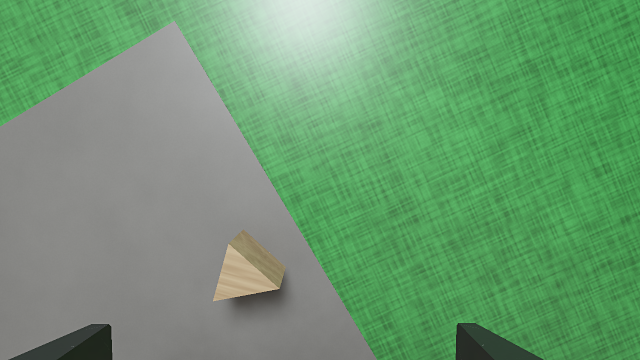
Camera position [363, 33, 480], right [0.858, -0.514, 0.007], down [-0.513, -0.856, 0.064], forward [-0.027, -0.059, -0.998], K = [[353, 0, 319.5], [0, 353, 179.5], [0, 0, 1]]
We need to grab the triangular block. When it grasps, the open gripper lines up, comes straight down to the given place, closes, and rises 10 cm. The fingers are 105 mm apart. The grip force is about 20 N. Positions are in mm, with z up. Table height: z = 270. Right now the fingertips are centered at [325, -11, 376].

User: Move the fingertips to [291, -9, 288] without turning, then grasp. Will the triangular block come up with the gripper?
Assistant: Yes

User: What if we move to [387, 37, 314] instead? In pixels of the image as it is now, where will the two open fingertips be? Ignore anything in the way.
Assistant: [245, 121] and [469, 121]

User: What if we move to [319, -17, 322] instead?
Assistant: [176, 298] and [404, 297]
